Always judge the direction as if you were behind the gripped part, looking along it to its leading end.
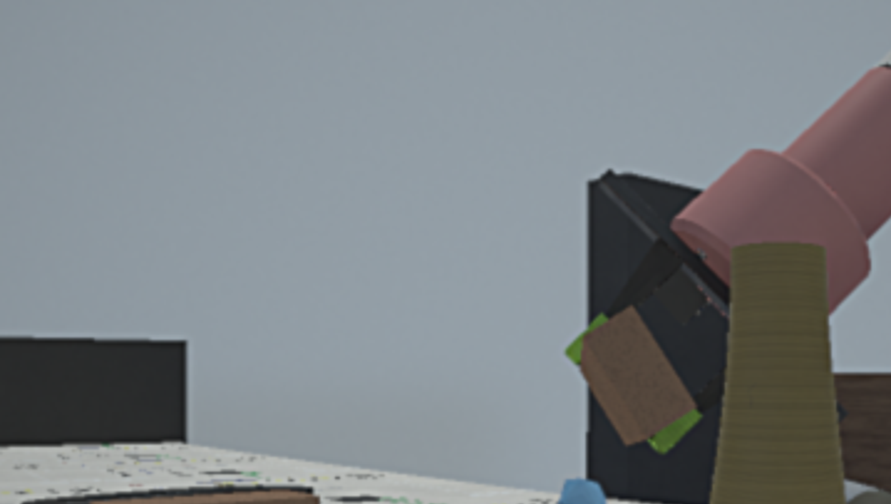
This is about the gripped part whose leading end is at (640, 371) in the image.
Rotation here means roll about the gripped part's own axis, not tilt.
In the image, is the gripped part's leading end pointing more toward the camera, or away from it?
Toward

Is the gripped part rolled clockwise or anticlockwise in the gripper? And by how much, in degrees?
Anticlockwise, 12°
